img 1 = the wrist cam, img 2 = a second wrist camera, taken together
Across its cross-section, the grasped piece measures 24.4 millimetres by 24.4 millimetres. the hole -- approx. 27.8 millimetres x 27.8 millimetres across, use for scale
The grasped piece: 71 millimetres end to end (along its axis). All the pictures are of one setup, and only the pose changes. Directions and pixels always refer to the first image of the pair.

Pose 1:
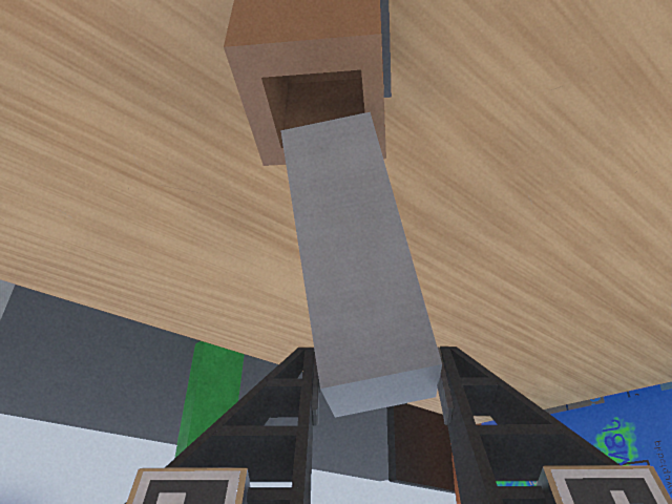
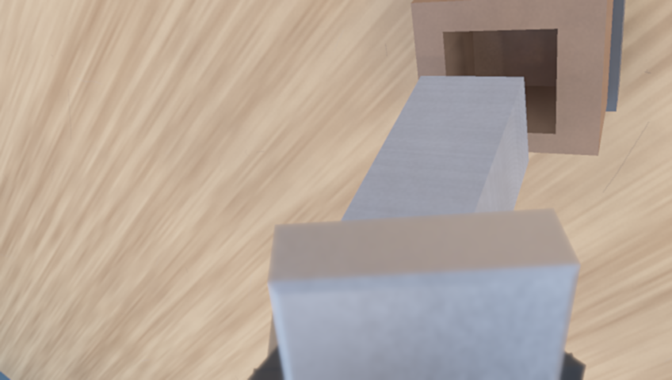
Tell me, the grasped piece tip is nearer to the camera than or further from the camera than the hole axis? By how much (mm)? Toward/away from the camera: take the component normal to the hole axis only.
2.7 mm further
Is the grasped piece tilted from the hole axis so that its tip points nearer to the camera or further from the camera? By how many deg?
0 deg
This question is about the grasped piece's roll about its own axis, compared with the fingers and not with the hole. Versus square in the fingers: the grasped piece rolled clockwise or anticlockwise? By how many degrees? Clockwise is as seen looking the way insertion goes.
6 deg anticlockwise
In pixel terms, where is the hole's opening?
(317, 112)
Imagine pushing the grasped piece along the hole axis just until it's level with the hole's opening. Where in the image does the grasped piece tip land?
(332, 120)

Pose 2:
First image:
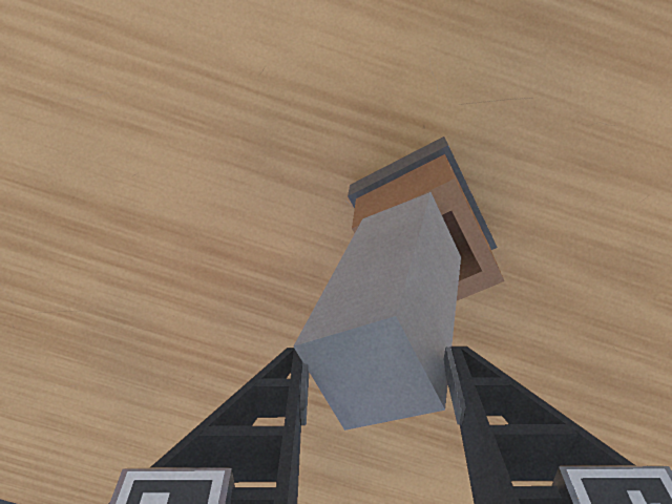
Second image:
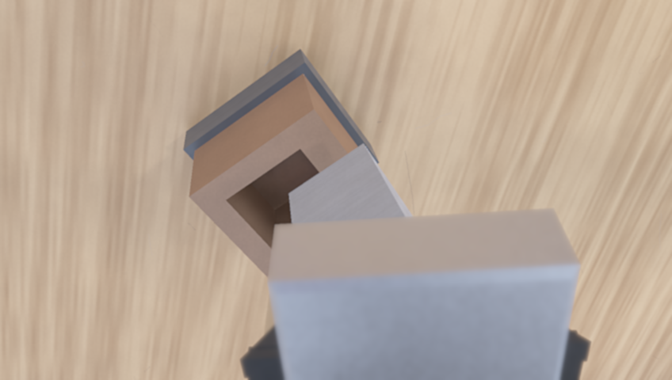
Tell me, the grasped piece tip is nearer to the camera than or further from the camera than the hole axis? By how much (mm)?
18.1 mm nearer
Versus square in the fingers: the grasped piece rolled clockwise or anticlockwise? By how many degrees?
28 deg anticlockwise
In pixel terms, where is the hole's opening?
(432, 257)
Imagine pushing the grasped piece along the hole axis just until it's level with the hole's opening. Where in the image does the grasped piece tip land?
(408, 215)

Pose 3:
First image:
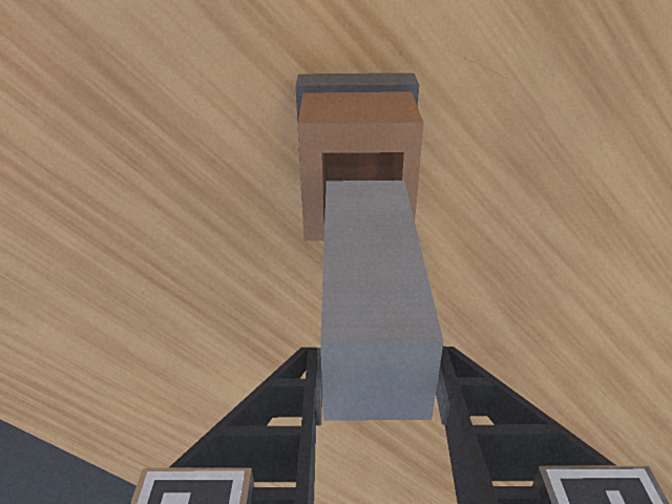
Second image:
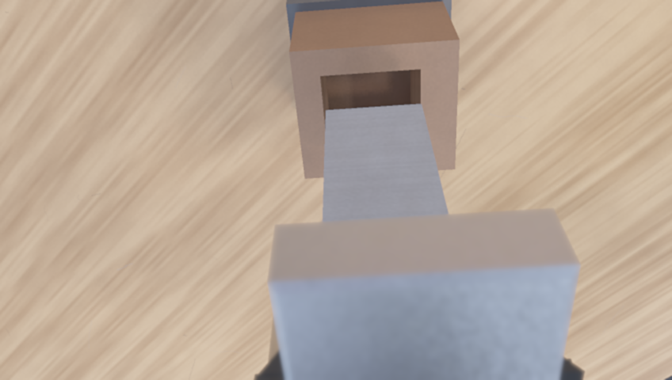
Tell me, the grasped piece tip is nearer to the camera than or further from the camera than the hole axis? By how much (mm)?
0.0 mm
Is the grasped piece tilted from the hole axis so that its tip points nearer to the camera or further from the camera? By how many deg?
0 deg
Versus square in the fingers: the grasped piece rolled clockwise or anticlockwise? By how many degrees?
0 deg
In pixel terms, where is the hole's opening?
(362, 189)
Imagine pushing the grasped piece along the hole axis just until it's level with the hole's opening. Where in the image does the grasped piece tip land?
(362, 189)
